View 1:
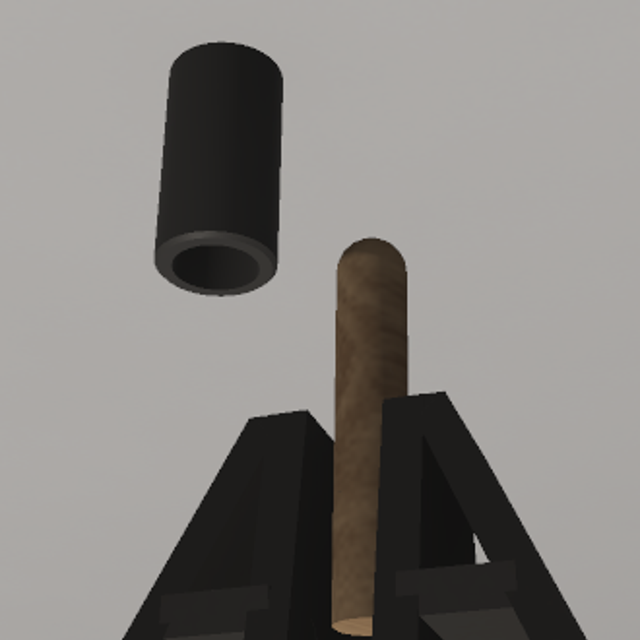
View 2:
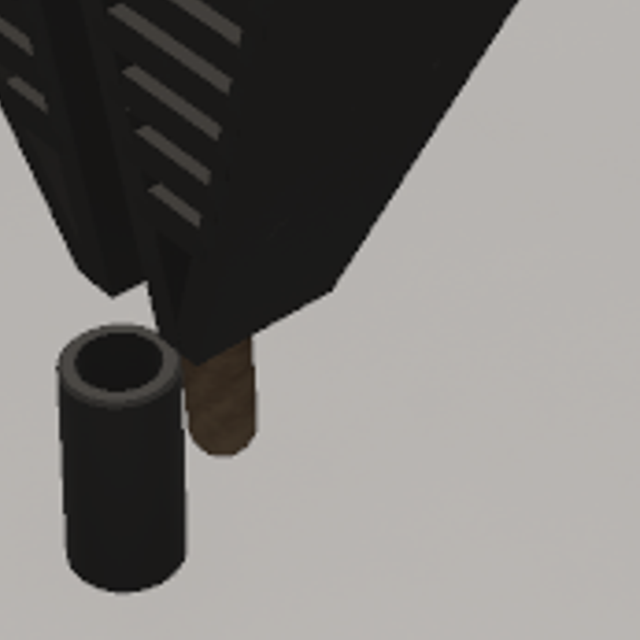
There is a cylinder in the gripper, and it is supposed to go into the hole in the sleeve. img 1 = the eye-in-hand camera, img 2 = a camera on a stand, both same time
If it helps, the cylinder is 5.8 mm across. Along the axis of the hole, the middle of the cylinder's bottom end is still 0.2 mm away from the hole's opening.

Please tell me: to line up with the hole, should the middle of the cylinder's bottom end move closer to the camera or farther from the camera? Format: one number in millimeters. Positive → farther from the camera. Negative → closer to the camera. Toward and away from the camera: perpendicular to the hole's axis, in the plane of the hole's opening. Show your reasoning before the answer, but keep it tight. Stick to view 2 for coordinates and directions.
View 2: tip at [224, 447], hole at [119, 361]
View 1: tip at [371, 242], hole at [215, 268]
Let g be the gap along the axis, d the offset away from view 2's camera, and s the offset to the right in view 2
s ≈ 8.5 mm
In view 2 it looks -7.2 mm out along the axis: 0.77 g + 0.64 d - 0.01 s = -7.2
In view 1 it looks 12.7 mm across the axis (right is positive): -0.98 d + 0.21 s = 12.7
Solving: g = 0.0 mm, d = -11.1 mm
Answer: 11.1
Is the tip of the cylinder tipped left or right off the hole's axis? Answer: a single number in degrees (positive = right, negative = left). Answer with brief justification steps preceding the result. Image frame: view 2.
Tip at [224, 447]
10 mm back along its center line: [217, 349]
If it were straight, that would be at [222, 349]
The difference has a component of 5.2 px left
At about 12.54 px/mm, that's 5.2 / 12.54 = 0.4 mm
Its tail end leans asin(0.4 / 10) = 2° that way, so its tip points right
Answer: 2
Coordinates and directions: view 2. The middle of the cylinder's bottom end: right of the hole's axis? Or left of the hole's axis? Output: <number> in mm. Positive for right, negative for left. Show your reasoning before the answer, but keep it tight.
Tip at [224, 447], hole at [119, 361]
Gap along the axis ≈ 0.2 mm
Pushed straight in, it lands at [224, 449]
Its miss has a component of 102.6 px right
Scale that way ≈ 12.08 px/mm
Offset = 102.6 / 12.08 = 8.5 mm
Answer: 8.5
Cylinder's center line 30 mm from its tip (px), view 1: [371, 602]
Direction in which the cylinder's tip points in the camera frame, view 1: [0.01, -0.90, 0.44]
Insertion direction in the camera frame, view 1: [0.00, -0.88, 0.48]
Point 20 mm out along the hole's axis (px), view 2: [110, 167]
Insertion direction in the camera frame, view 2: [0.02, 0.91, 0.42]
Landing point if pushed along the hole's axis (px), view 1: [371, 241]
